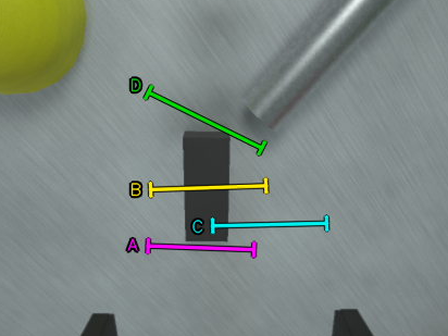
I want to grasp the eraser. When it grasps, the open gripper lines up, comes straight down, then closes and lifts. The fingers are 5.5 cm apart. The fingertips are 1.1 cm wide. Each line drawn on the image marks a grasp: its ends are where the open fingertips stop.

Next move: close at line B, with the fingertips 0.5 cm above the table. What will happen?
It's held firmly, and lifts cleanly.
